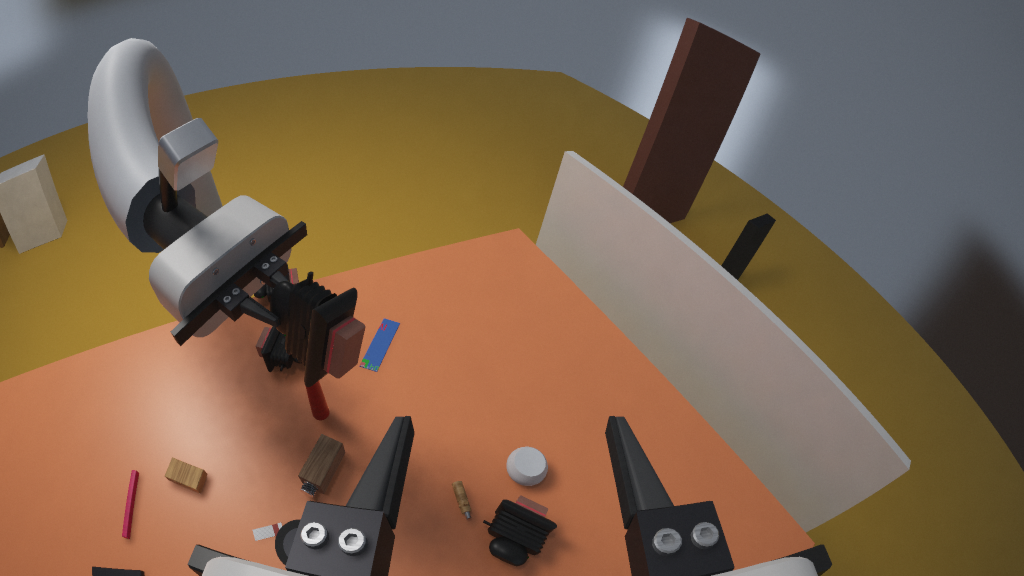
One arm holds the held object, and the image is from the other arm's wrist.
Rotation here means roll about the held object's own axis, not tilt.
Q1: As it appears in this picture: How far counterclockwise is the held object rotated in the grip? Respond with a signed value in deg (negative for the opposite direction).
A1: -21
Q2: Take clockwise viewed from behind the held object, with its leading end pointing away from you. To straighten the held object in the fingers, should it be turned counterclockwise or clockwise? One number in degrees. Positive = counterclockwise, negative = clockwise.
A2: -21
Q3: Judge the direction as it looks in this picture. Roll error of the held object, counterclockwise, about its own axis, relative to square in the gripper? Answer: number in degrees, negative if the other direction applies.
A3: -21
